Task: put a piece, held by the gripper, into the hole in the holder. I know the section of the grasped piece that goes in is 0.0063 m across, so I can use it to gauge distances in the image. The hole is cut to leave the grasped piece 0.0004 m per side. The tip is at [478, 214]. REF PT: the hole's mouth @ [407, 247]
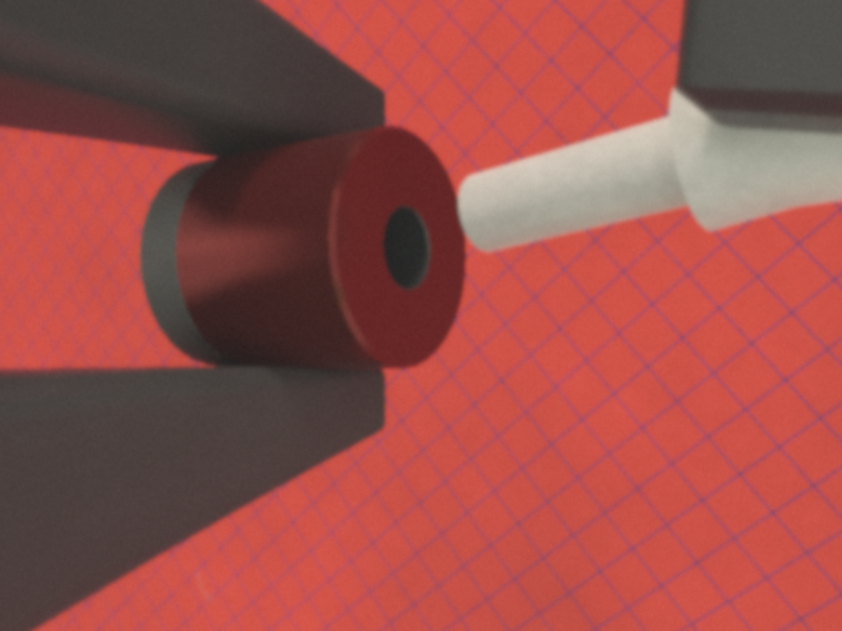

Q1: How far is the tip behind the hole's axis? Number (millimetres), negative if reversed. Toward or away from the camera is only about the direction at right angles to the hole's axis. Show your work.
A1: Tip at [478, 214], hole at [407, 247]
Gap along the axis ≈ 8.1 mm
Pushed straight in, it lands at [395, 223]
Its miss has a component of 9.6 px toward the viewer
Scale that way ≈ 6.35 px/mm
Offset = 9.6 / 6.35 = 1.5 mm
Answer: -1.5

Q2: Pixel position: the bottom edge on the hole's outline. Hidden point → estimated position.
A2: [410, 288]

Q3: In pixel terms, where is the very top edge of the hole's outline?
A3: [403, 207]

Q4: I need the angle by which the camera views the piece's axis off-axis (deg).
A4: 62

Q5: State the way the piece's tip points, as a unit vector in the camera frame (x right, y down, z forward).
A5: [-0.76, 0.13, 0.64]

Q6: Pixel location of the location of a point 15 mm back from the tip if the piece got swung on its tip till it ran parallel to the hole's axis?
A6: [667, 193]

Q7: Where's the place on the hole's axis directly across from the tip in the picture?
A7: [489, 240]

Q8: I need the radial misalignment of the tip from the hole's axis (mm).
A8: 2.7
